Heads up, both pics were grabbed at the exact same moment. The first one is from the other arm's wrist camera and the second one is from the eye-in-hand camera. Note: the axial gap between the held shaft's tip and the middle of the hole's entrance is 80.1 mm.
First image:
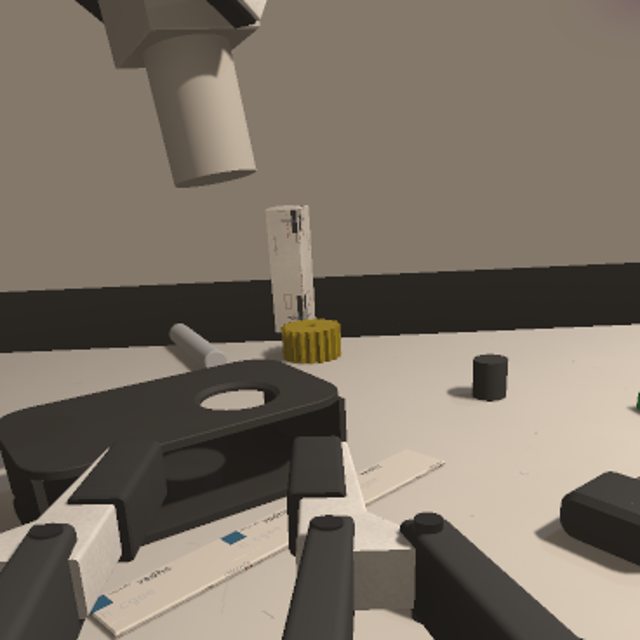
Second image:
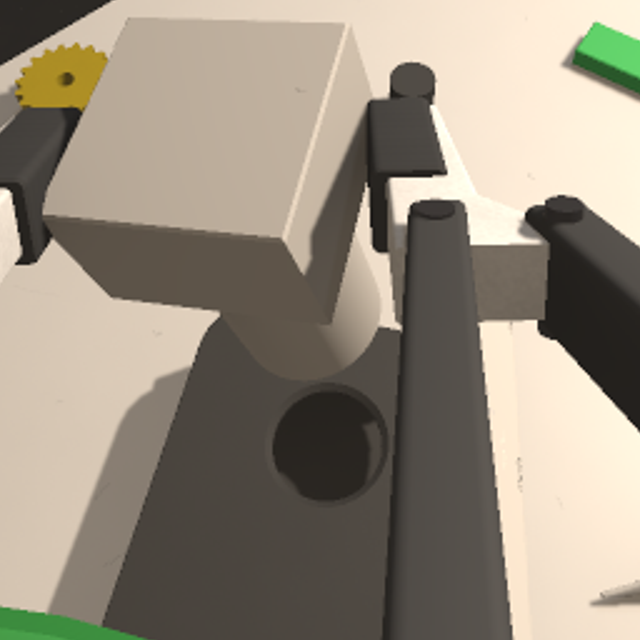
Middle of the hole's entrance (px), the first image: [237, 395]
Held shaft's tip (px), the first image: [215, 178]
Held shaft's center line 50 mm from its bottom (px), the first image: [179, 19]
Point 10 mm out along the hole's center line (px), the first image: [234, 370]
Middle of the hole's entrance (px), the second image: [326, 442]
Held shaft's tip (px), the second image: [311, 311]
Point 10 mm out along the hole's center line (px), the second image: [325, 430]
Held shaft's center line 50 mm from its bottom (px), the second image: [235, 181]
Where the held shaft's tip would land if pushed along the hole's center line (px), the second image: [326, 436]
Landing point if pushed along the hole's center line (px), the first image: [240, 393]
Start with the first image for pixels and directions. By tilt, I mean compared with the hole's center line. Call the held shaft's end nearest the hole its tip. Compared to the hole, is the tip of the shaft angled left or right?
Right.
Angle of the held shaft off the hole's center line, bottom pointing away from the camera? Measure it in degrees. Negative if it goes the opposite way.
-9
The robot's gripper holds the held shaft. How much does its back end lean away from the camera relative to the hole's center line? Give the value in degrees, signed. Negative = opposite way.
9
